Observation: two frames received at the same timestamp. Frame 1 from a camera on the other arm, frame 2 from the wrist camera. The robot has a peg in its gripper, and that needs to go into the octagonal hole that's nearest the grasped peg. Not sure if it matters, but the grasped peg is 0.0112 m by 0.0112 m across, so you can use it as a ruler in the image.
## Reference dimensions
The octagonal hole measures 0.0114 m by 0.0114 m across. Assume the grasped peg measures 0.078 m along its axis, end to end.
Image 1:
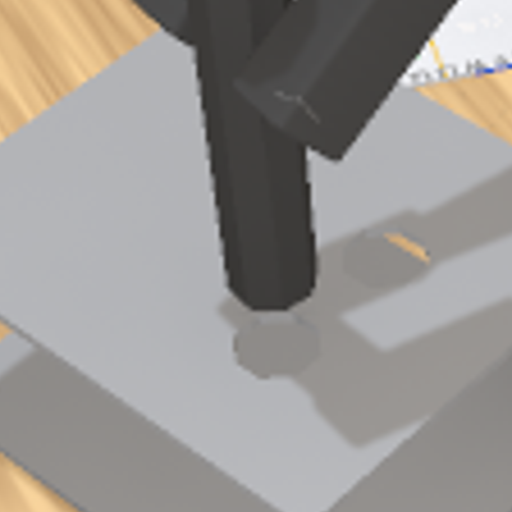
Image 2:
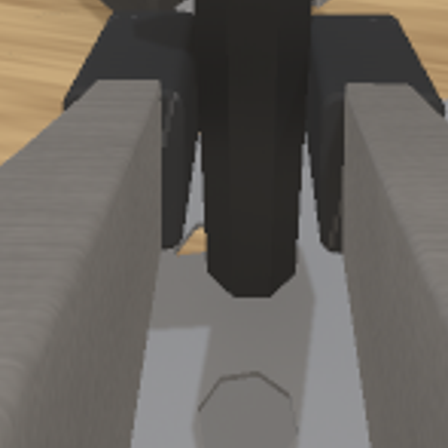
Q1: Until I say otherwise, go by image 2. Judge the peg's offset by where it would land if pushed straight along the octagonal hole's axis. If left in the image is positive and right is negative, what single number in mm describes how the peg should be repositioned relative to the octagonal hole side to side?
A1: +4 mm
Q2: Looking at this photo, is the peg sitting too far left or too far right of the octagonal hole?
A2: It's sitting too far right.
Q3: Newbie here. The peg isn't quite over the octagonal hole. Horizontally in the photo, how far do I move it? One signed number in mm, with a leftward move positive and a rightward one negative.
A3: +4 mm
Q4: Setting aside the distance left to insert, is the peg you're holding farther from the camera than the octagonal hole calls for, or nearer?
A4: Nearer
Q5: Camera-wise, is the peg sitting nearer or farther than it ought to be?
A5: nearer
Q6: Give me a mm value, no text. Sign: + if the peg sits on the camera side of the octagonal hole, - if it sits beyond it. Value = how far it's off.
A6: 3
